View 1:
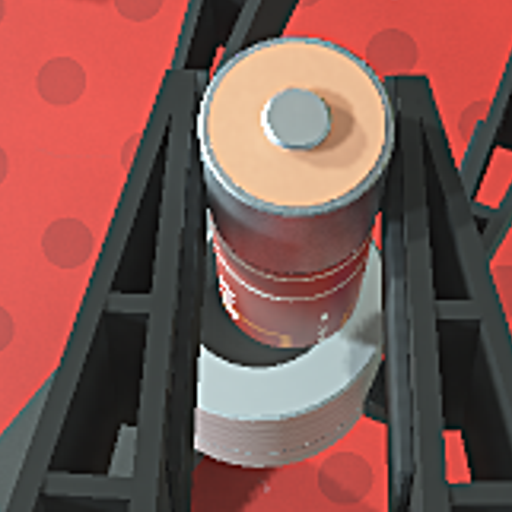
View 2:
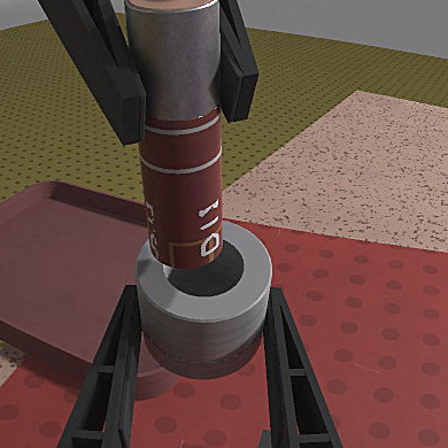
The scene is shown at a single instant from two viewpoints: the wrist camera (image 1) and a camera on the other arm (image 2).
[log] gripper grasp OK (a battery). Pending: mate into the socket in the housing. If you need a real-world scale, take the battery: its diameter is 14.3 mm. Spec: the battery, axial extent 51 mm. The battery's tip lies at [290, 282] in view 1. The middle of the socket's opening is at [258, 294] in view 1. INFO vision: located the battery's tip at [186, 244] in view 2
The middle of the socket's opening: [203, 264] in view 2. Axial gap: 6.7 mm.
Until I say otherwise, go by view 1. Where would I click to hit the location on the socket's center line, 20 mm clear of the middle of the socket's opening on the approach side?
[255, 228]

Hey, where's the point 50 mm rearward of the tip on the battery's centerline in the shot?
[297, 122]

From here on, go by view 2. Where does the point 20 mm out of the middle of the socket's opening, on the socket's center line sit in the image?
[204, 193]

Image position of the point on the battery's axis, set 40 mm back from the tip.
[174, 55]

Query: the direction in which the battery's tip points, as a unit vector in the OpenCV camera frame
[0.03, 0.85, 0.53]

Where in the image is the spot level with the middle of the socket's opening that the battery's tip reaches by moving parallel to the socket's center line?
[186, 266]

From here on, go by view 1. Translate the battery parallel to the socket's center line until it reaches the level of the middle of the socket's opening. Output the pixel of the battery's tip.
[290, 302]

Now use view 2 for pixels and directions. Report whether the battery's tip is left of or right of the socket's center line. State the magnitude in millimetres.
left, 3.5 mm

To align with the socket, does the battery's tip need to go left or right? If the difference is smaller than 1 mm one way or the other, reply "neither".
right

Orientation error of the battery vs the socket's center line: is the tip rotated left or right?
right

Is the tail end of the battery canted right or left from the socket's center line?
left

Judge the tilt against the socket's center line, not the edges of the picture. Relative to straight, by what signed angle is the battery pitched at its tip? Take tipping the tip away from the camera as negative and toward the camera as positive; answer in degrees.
+5.0°

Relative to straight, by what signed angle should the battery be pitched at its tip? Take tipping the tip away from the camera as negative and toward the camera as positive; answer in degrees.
-5.0°
